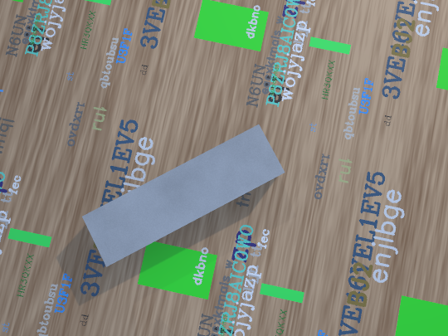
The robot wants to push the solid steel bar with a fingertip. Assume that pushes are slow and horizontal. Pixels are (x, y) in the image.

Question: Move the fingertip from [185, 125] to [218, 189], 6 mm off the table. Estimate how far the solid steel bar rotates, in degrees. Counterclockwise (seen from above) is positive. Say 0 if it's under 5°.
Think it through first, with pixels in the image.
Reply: In the image, it goes mostly down.
The center of mass is at [186, 193].
The push's line passes right of the center of mass.
Pushing down, right of the center of mass, turns it clockwise.
Answer: -25
